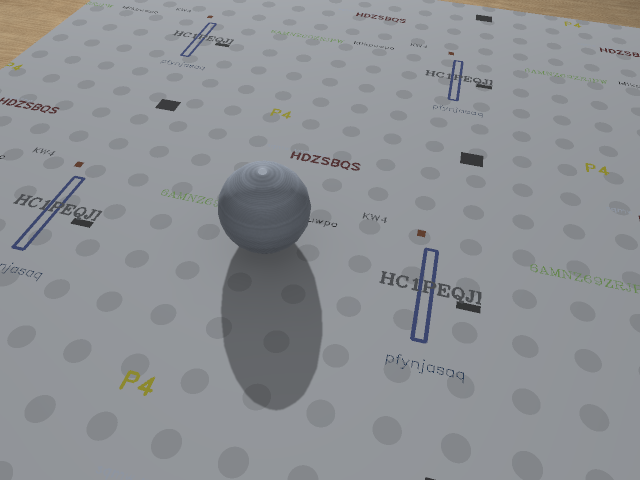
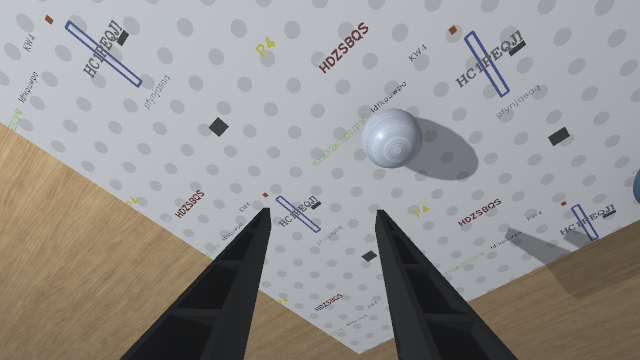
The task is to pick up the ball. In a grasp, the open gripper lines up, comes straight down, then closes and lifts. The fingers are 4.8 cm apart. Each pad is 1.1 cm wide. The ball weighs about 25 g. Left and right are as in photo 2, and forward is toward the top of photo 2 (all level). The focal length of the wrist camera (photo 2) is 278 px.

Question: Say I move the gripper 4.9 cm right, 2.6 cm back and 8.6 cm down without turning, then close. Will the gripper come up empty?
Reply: Yes.

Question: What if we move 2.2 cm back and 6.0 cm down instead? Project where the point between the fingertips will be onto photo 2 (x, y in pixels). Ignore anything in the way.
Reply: [323, 190]

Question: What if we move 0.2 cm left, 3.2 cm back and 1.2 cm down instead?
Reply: [319, 251]

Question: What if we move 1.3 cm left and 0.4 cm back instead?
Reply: [294, 224]

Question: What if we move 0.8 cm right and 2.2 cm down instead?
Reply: [339, 193]

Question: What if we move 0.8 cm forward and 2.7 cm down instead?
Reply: [323, 174]

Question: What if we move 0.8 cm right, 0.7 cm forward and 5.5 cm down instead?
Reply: [337, 154]

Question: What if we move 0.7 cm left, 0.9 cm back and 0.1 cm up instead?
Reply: [307, 235]
